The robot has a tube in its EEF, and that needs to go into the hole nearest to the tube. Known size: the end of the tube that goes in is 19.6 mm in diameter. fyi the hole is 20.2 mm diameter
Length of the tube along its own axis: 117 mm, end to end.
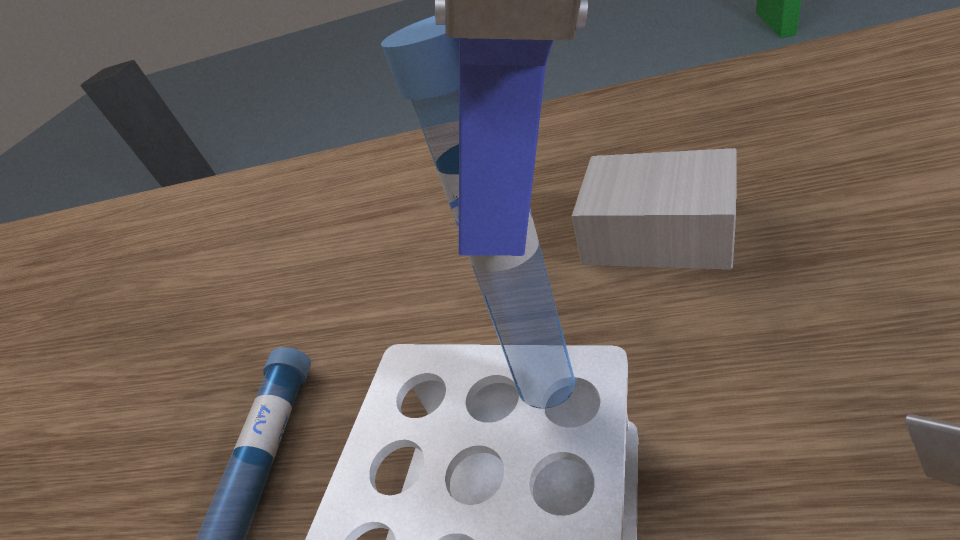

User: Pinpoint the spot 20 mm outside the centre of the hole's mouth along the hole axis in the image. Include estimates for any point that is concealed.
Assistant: (561,367)
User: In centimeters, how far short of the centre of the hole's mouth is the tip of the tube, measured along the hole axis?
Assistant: 1.01 cm
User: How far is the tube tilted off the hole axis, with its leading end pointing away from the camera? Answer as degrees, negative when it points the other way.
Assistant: -6
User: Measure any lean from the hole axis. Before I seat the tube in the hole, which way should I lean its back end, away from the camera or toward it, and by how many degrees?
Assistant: Toward the camera, by 6 degrees.
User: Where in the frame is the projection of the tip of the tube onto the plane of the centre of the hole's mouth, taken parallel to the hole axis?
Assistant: (552,403)
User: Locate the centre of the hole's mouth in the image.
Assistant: (570,401)
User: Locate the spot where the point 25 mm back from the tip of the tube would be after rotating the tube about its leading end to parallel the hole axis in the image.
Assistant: (531,339)
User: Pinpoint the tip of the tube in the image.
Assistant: (546,386)
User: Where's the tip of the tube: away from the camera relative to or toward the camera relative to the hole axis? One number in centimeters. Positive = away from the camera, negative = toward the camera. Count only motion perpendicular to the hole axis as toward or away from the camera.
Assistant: 0.14
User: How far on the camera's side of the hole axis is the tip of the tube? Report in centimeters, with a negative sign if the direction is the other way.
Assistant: -0.14
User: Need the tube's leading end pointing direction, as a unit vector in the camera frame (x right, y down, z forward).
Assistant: [0.28, 0.78, 0.57]
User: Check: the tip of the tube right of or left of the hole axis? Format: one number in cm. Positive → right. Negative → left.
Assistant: -0.64
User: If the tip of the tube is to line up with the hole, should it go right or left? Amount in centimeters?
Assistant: 0.64 cm right
